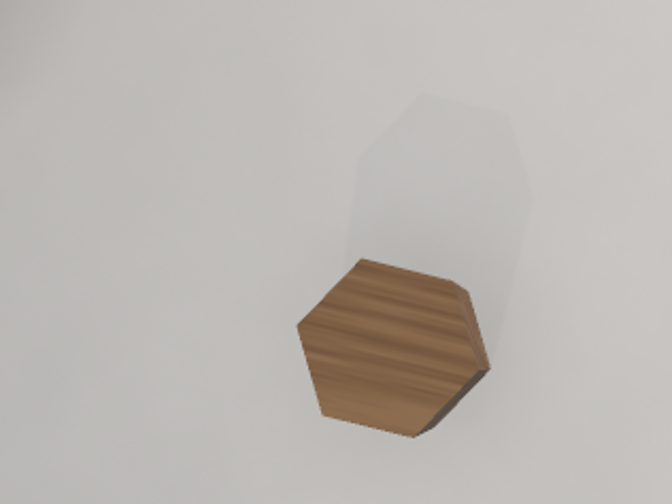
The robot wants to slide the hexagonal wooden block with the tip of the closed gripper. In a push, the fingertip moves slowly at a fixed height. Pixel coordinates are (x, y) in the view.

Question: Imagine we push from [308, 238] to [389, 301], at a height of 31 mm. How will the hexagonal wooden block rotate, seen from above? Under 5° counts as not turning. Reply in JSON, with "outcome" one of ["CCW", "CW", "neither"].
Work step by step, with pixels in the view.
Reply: In the view, it goes mostly right.
The center of mass is at [401, 348]. Projected to the push's height, it's at [394, 348].
The push's line passes above the center of mass.
Pushing right, above the center of mass, turns it clockwise.
Answer: {"outcome": "CW"}
